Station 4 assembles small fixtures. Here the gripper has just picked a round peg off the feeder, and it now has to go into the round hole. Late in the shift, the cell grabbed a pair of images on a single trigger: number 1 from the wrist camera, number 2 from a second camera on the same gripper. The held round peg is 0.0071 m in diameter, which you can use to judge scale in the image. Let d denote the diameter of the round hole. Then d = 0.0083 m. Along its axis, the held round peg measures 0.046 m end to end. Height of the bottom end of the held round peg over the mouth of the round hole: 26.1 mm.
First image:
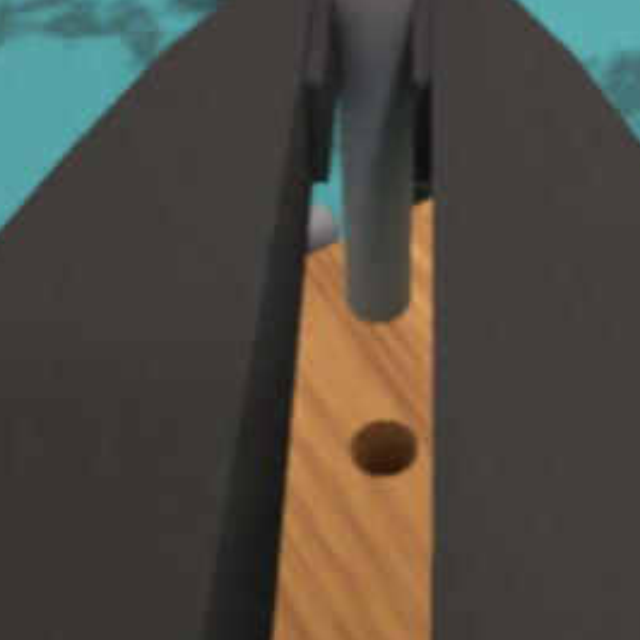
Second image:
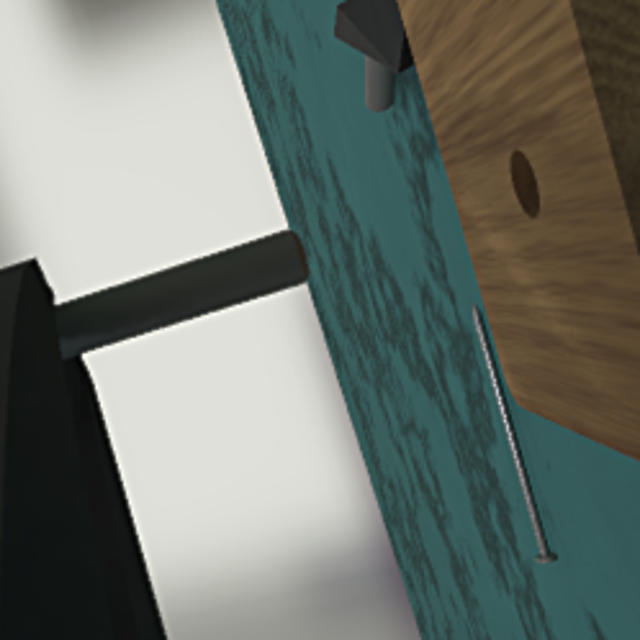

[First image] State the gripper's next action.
Swing the round peg's back end 3° away from the viewer, pivoting on its tip. Then push it straight in.
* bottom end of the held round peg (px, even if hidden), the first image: (378, 302)
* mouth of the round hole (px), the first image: (384, 448)
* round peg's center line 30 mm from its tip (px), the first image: (375, 93)
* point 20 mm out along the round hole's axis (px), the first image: (380, 338)
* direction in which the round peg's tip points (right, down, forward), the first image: [-0.03, 0.75, 0.66]
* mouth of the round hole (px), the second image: (524, 184)
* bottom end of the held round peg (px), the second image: (302, 254)
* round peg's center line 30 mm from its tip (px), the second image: (71, 328)
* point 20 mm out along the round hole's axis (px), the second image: (352, 238)
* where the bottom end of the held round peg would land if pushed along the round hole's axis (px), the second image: (525, 184)
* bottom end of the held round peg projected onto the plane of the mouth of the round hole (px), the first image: (384, 448)
